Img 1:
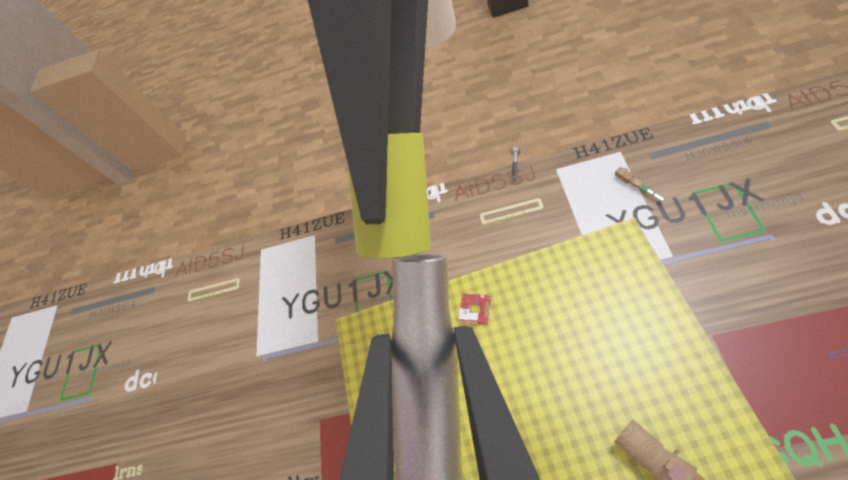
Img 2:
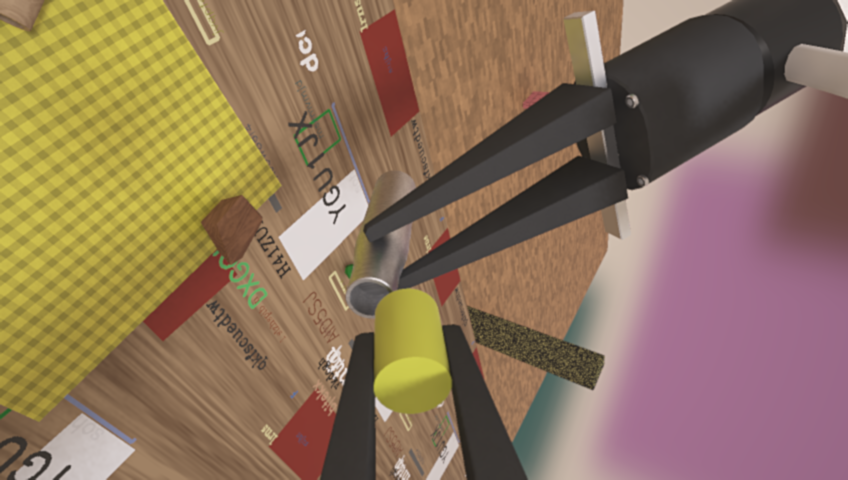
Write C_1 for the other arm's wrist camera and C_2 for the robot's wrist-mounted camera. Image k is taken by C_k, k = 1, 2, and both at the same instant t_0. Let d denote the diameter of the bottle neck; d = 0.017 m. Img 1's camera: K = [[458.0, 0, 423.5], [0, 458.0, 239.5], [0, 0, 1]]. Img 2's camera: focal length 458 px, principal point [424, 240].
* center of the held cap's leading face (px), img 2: [406, 314]
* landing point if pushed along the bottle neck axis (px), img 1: [394, 262]
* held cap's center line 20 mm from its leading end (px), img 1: [387, 178]
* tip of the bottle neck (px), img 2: [370, 299]
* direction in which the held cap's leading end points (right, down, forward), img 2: [-0.09, -0.48, 0.88]
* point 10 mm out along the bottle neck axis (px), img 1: [418, 224]
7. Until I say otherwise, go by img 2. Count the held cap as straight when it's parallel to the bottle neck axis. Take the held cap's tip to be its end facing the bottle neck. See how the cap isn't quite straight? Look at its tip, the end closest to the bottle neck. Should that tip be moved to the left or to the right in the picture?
Right
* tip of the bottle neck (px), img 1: [419, 257]
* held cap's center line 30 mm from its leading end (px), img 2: [412, 382]
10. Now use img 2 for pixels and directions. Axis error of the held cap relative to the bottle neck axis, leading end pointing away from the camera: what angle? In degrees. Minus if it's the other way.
2
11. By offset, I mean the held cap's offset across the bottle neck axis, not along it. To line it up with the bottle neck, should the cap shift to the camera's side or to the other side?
the camera's side
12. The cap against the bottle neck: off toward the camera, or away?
away
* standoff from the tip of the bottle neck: 3.6 mm
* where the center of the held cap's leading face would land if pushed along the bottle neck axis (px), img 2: [407, 307]
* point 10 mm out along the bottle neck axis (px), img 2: [365, 318]
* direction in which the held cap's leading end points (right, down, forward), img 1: [0.07, 0.98, 0.19]
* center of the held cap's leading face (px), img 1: [393, 249]
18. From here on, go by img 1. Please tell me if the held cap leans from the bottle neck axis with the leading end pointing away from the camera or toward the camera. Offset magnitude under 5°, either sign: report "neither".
away
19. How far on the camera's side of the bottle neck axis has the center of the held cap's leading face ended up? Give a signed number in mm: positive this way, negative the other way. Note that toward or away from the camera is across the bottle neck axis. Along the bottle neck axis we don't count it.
10.4
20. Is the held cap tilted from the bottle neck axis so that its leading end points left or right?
right
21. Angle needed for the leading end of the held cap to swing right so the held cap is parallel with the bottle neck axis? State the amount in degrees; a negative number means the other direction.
-2
